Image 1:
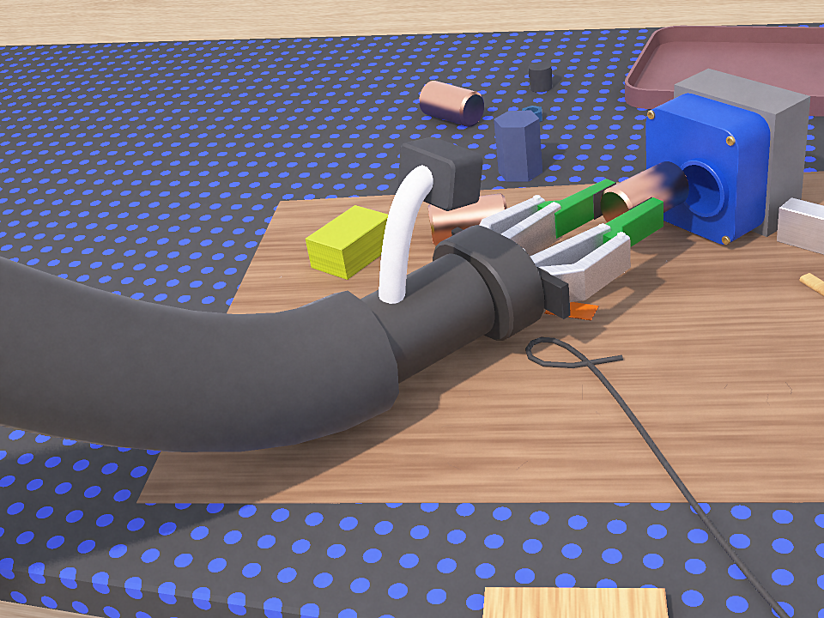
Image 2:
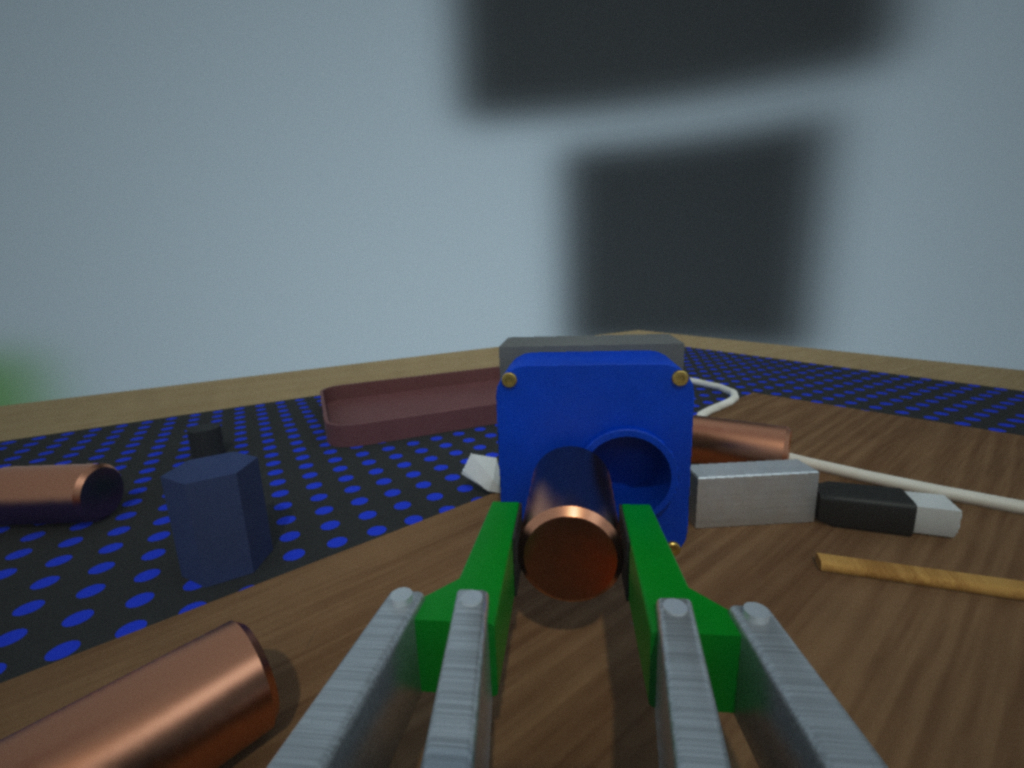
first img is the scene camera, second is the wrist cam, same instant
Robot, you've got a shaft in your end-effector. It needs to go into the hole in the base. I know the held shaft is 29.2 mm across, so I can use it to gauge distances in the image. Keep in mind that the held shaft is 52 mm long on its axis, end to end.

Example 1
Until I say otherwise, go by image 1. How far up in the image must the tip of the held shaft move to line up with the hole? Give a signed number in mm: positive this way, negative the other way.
-11.8

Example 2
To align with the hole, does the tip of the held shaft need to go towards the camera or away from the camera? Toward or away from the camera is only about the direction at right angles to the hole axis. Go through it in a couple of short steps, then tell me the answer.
Image 1: tip at (673, 182), hole at (699, 189)
Image 2: tip at (571, 481), hole at (626, 477)
Let g be the gap along the axis, d the offset away from image 1's camera, and s the offset downward in image 1
s ≈ -11.8 mm
In image 1 it looks 11.6 mm out along the axis: 0.73 g + 0.68 d + 0.01 s = 11.6
In image 2 it looks -20.1 mm across the axis (right is positive): -0.91 d + 0.4 s = -20.1
Solving: g = 0.3 mm, d = 16.9 mm
Answer: towards
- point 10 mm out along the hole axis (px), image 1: (688, 195)
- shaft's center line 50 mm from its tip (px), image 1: (617, 210)
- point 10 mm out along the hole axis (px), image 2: (629, 489)
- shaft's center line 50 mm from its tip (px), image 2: (569, 555)
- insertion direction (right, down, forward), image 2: [0.12, -0.22, 0.97]
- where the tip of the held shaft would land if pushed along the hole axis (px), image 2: (571, 480)
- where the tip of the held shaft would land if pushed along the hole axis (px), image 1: (673, 181)

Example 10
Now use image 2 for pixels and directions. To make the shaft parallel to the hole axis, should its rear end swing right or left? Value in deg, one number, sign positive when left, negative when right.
0
